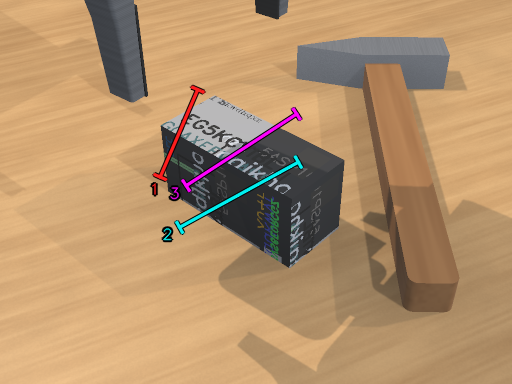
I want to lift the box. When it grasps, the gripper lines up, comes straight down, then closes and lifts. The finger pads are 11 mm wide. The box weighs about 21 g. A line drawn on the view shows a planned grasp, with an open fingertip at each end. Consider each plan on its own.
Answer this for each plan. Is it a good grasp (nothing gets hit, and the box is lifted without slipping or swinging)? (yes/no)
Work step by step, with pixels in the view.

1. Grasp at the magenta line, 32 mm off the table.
Open fingertips: (186, 185) and (296, 114)
Way in: clear.
The fingers overlap it by 4 mm from their tips.
Width at the pads: 31 mm
Once gripped, the pads press on it head-on.
Weight: about 21 g
Center of mass: (249, 176), 2 mm horizontally from the middle of where it's gripped
The pads can hold that.
Answer: yes

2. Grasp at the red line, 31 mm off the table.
Open fingertips: (160, 177) and (197, 89)
Way in: clear.
The fingers overlap it by 5 mm from their tips.
They meet a corner or a slope.
That's too steep for friction to hold.
Answer: no
